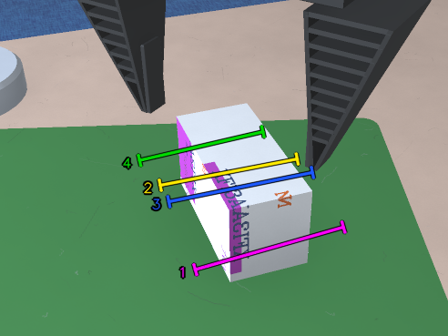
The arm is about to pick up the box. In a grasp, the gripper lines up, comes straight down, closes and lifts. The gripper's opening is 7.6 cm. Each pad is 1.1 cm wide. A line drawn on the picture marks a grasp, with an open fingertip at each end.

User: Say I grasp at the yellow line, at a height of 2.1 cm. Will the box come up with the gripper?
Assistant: Yes
